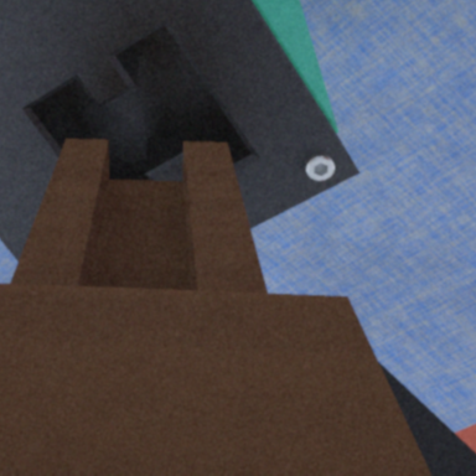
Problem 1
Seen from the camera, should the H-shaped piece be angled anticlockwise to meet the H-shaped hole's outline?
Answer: Yes

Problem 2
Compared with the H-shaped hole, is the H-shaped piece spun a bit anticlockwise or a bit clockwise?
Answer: clockwise

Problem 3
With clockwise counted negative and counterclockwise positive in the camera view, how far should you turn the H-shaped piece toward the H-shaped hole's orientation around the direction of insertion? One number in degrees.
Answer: +34°

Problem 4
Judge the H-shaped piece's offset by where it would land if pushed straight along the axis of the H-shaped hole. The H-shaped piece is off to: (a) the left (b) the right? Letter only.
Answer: b

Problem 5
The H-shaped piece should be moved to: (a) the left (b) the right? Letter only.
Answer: a

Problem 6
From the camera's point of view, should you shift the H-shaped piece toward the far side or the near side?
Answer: The near side

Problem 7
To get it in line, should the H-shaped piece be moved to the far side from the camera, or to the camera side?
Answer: To the camera side, 8 mm.

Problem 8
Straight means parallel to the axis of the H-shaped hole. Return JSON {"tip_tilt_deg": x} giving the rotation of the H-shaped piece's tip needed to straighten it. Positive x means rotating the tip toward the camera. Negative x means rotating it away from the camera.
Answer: {"tip_tilt_deg": 4}
